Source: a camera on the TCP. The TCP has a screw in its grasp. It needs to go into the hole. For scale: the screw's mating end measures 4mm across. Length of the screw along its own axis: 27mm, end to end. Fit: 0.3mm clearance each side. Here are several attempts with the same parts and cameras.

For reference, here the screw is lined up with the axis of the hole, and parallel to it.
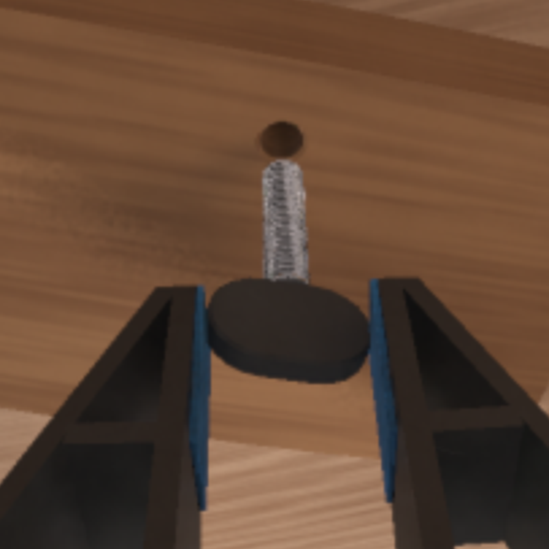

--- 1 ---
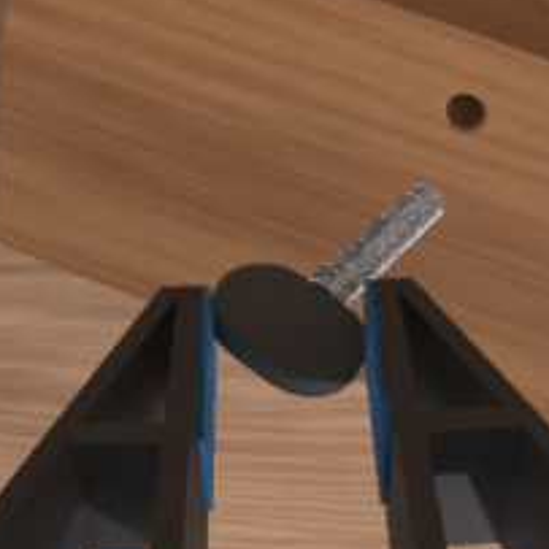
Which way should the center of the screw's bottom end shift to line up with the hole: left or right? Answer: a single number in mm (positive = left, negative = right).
-1
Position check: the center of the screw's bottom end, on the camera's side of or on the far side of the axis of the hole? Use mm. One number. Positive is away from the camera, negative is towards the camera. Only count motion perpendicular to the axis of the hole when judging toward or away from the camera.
-2
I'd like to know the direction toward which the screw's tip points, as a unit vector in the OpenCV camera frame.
[0.58, -0.44, 0.69]

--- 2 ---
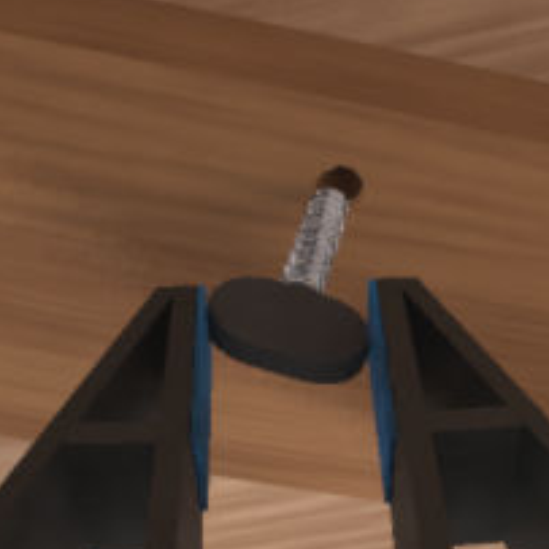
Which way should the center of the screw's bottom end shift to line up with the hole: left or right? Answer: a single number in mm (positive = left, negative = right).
-1
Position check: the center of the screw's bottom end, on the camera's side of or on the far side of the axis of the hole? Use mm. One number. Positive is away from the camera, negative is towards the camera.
0
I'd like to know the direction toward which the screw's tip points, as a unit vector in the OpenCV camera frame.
[0.16, -0.41, 0.90]

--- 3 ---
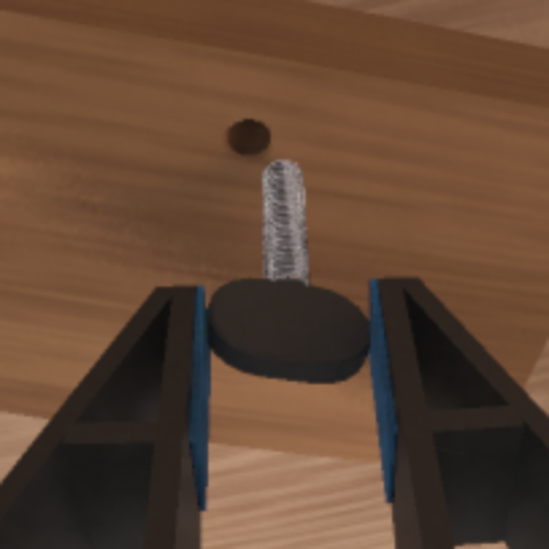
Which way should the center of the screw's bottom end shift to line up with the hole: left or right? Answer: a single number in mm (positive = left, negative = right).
3
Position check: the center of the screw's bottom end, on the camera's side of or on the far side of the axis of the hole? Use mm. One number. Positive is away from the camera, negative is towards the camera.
1
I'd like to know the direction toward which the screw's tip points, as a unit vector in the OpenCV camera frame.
[-0.05, -0.55, 0.83]

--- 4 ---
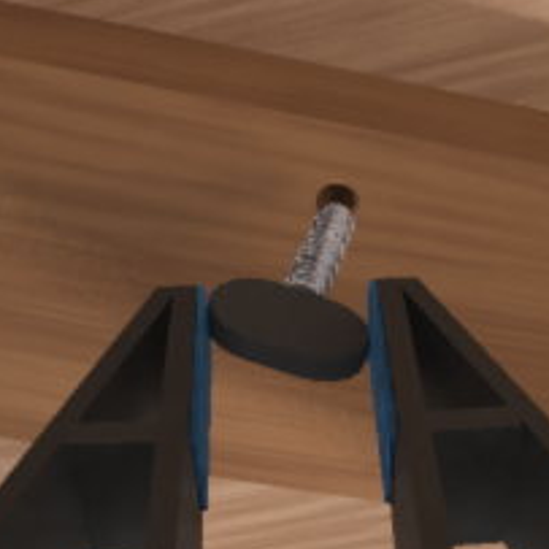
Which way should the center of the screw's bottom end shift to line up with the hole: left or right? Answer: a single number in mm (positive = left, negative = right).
0
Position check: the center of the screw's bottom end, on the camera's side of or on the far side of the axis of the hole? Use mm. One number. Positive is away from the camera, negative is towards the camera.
-5
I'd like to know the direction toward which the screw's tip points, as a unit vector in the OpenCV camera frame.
[0.19, -0.34, 0.92]

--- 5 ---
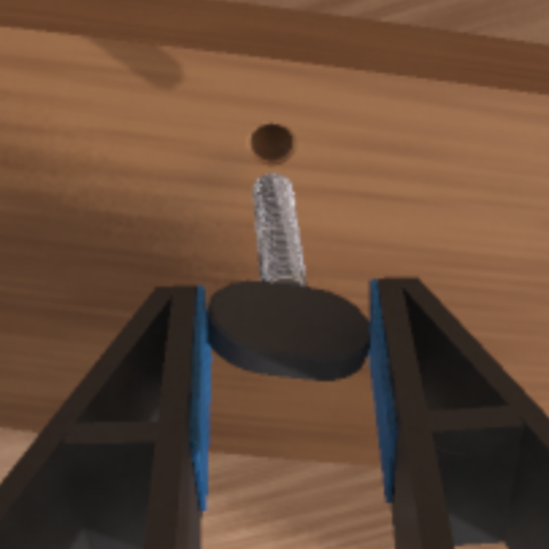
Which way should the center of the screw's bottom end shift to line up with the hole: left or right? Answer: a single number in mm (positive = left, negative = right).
0
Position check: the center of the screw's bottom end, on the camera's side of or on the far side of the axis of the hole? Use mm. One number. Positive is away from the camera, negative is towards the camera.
0
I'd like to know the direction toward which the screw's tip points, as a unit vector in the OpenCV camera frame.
[-0.10, -0.49, 0.87]

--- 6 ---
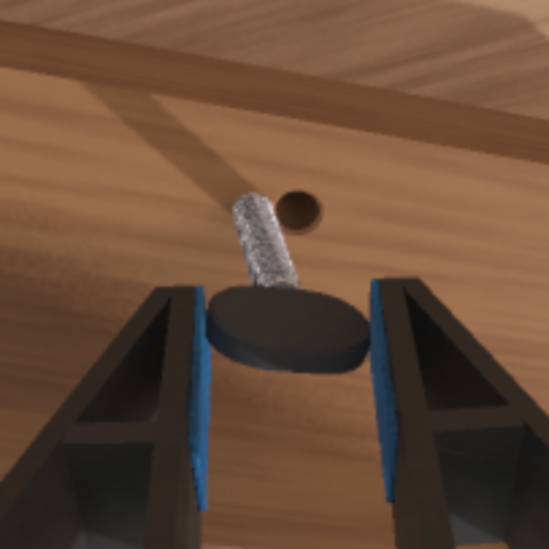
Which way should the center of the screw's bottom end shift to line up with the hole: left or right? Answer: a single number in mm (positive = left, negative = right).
-4
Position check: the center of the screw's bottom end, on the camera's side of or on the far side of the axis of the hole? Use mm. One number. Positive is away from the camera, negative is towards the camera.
-1
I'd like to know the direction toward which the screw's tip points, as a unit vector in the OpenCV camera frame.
[-0.20, -0.39, 0.90]

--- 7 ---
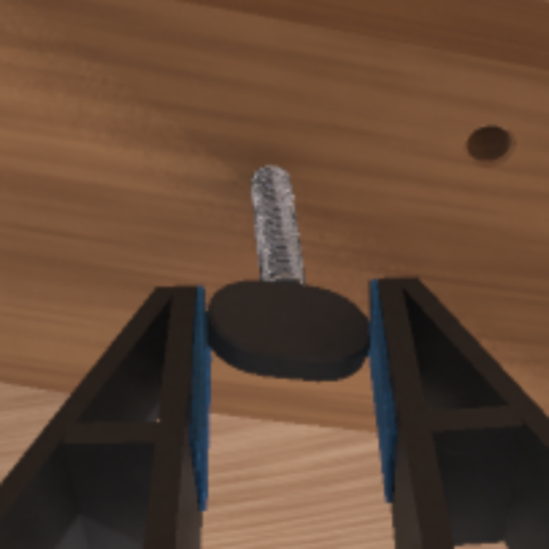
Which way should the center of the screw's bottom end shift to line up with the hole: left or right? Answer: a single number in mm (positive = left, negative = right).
-22
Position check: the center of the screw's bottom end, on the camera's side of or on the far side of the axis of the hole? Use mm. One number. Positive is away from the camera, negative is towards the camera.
0
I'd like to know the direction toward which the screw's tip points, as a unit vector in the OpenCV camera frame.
[-0.11, -0.53, 0.84]
